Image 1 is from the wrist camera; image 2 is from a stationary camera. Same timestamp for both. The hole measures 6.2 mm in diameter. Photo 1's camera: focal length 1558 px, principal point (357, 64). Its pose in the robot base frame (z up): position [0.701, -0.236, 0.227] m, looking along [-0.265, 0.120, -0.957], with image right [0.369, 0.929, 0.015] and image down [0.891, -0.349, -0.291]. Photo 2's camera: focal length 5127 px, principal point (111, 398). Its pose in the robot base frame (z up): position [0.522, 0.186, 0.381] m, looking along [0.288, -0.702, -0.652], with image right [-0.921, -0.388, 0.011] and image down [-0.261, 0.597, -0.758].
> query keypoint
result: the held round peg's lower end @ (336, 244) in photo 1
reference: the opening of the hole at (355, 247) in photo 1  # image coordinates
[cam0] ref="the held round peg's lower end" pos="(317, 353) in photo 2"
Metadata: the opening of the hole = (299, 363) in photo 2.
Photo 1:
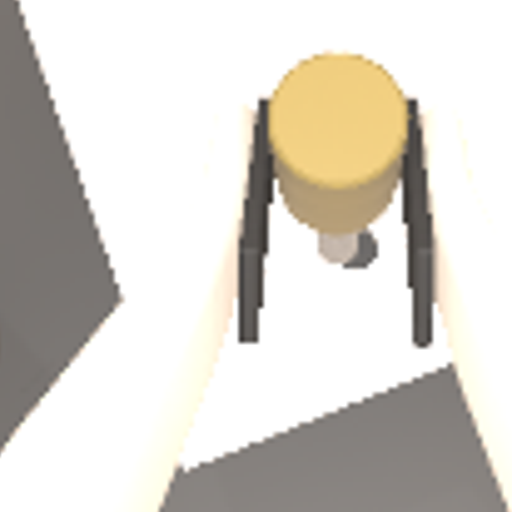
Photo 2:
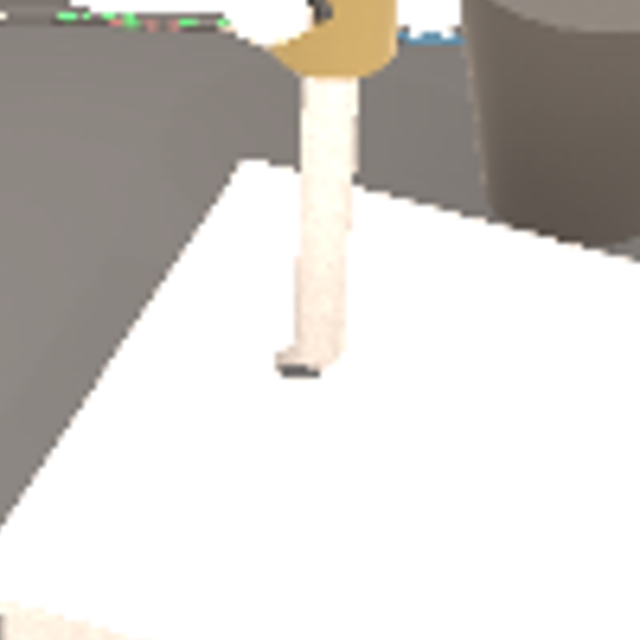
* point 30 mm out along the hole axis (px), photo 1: (359, 202)
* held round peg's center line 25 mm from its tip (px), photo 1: (337, 207)
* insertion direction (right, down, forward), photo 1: [-0.01, 0.29, 0.96]
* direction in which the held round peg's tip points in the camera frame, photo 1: [-0.01, 0.29, 0.96]
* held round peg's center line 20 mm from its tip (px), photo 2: (324, 210)
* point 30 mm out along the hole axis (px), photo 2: (309, 147)
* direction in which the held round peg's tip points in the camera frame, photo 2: [-0.01, 0.76, 0.65]
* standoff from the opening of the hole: 0.2 mm
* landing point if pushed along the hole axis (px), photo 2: (317, 354)
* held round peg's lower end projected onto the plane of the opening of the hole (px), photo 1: (336, 245)

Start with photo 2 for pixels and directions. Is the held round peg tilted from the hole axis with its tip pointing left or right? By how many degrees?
0.0°

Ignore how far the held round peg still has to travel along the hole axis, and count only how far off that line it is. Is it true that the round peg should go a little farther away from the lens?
No

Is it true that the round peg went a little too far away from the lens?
Yes

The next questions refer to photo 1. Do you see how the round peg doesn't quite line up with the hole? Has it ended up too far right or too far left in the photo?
It's ended up too far left.

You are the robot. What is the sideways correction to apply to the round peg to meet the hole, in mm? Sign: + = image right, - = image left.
+2.6 mm

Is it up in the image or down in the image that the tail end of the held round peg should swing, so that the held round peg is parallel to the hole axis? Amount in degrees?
0.0°
